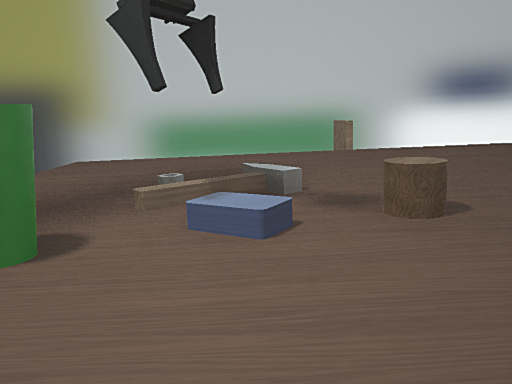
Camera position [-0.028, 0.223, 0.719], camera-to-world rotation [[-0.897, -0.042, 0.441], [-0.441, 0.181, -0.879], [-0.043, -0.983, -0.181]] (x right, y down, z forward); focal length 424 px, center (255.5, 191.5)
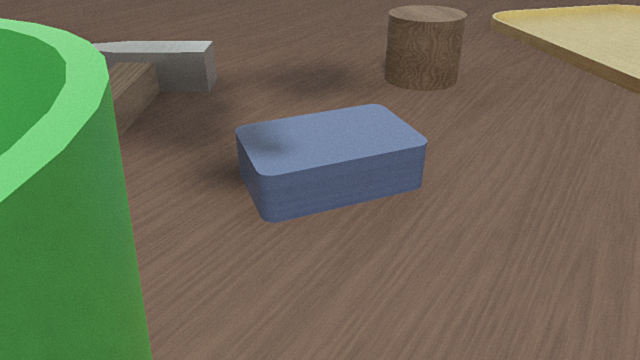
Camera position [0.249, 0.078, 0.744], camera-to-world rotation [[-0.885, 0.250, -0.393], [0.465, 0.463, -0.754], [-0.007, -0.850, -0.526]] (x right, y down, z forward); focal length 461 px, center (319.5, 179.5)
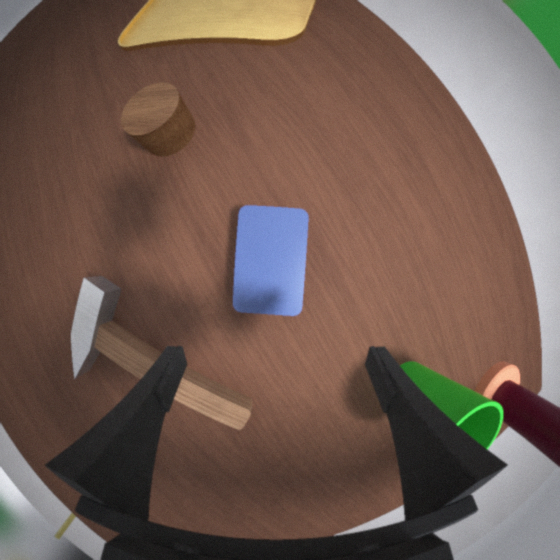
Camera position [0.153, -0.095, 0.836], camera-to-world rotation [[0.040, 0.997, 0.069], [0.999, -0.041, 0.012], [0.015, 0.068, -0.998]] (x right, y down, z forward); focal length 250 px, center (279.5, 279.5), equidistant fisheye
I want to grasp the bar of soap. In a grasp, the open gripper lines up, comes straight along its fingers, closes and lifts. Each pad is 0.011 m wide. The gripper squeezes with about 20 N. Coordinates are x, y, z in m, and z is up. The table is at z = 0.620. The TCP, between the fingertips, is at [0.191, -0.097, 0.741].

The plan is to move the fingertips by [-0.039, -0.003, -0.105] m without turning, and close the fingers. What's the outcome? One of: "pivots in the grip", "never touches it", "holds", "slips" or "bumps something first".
holds
